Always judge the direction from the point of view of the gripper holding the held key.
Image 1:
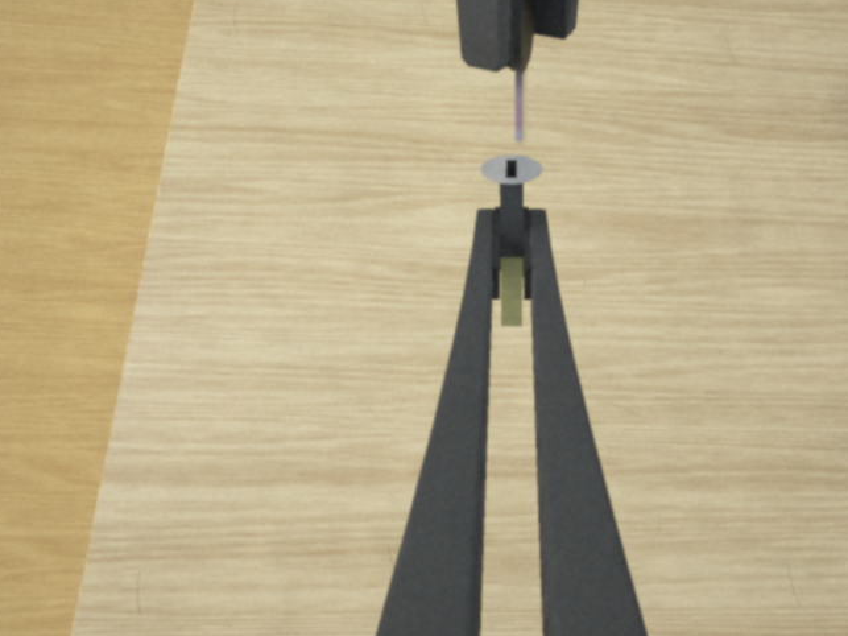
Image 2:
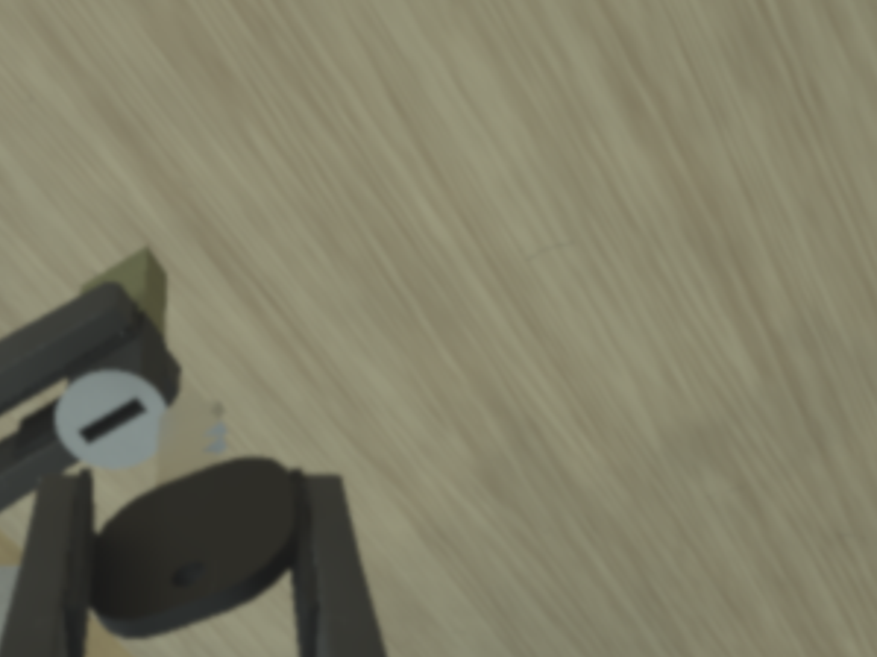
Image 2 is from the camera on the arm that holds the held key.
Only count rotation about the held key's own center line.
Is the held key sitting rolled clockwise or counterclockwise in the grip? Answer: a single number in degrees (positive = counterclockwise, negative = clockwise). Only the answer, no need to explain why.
+24
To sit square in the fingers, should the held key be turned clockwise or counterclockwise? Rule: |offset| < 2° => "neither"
Clockwise
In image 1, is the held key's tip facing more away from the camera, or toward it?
Away
